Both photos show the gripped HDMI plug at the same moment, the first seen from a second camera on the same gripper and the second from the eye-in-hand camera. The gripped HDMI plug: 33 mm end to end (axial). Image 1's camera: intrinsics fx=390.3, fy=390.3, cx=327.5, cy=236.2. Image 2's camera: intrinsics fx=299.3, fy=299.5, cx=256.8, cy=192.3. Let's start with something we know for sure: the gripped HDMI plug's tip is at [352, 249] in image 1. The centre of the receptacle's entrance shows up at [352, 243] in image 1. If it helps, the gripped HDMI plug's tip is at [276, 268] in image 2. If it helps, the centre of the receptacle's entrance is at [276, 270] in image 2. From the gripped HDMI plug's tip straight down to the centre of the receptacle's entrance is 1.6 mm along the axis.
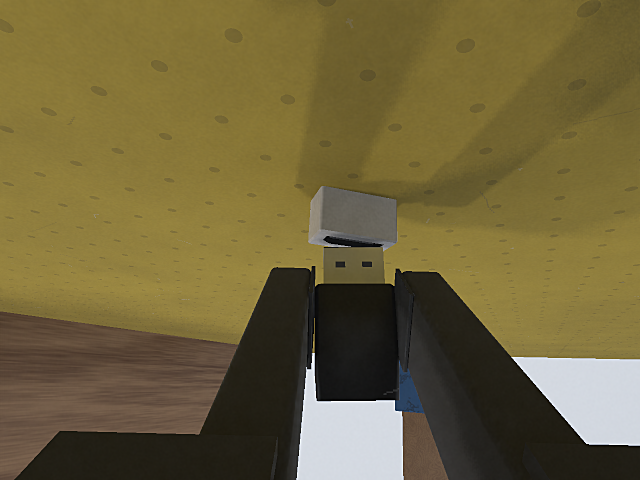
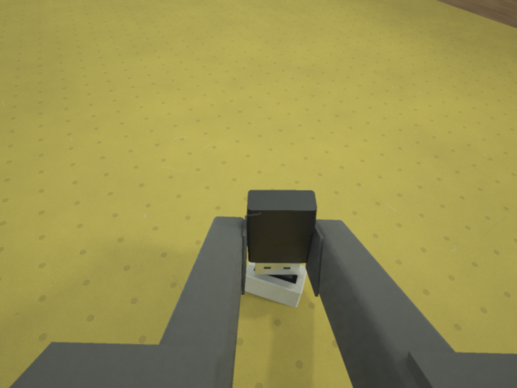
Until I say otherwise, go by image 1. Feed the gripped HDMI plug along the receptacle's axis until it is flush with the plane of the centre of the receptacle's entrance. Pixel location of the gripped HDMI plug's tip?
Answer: [352, 243]

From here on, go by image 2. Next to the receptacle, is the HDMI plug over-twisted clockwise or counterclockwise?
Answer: counterclockwise

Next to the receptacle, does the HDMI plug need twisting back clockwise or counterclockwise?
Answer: clockwise

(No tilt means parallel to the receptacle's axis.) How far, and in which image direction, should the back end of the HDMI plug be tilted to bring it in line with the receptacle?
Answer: 3.2° to the right

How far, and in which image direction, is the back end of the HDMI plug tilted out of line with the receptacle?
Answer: 3.2° to the left

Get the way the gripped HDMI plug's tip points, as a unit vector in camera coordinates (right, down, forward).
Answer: [0.01, 0.70, 0.71]

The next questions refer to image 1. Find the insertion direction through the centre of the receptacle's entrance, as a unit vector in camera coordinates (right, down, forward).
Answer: [0.05, -0.94, 0.34]

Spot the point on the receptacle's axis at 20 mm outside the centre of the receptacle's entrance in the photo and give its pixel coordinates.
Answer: [349, 327]

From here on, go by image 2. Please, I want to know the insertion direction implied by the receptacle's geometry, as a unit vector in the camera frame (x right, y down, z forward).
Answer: [-0.05, 0.69, 0.72]

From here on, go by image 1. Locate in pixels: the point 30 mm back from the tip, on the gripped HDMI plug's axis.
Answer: [356, 383]

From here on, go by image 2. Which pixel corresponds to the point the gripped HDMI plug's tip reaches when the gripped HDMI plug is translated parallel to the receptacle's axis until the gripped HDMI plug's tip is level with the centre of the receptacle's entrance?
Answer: [275, 271]

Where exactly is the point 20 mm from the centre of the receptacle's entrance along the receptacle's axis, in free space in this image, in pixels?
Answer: [282, 235]

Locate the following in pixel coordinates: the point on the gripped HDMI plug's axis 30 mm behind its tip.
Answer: [281, 208]
